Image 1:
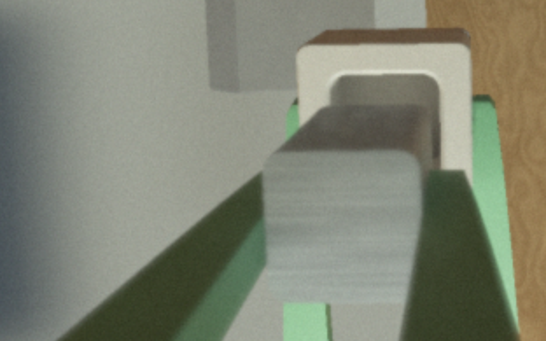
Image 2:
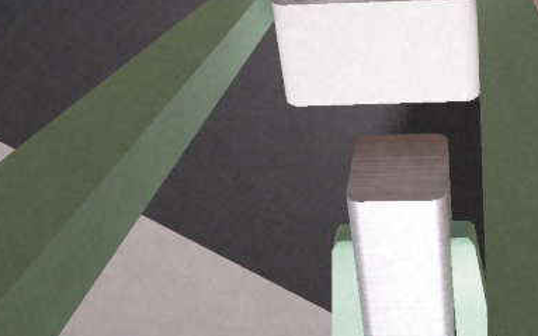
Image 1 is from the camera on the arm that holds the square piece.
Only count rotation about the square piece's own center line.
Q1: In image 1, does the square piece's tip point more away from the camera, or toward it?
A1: Away
